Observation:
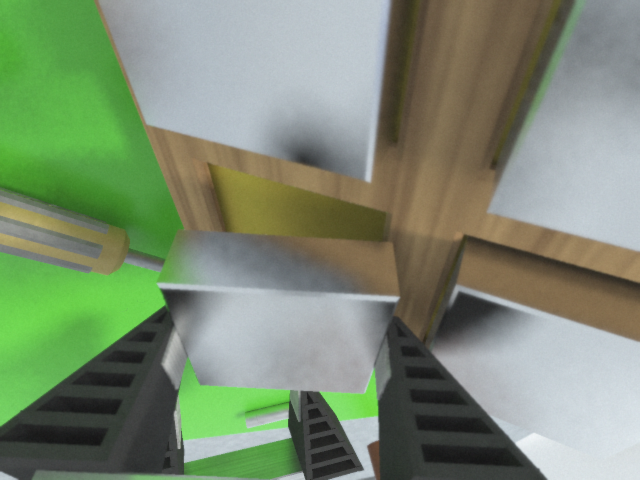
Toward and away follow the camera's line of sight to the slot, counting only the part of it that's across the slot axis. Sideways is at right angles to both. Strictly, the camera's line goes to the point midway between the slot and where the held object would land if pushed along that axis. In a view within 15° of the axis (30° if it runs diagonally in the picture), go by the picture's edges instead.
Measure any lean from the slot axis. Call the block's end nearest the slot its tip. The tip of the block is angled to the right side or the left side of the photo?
It is angled to the left side.
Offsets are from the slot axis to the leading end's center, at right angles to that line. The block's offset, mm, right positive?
5.8 mm
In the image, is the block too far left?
No
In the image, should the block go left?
Yes
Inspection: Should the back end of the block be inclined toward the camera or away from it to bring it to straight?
The back end should be inclined 10° away from the camera.
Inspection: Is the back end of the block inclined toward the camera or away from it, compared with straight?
The back end is inclined 10° toward the camera.
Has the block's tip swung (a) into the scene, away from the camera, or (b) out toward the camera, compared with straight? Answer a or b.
a
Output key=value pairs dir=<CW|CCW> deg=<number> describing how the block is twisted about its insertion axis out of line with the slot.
dir=CW deg=4
